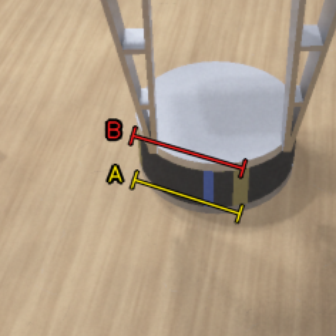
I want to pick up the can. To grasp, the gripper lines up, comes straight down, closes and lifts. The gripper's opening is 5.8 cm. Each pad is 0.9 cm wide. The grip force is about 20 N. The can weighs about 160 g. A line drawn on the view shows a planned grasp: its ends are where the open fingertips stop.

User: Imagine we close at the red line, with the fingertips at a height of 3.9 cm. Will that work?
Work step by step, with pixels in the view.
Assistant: Open fingertips: (132, 135) and (243, 168)
Way in: clear.
Between the pads: nothing. They close 0.4 cm short of it.
Answer: No
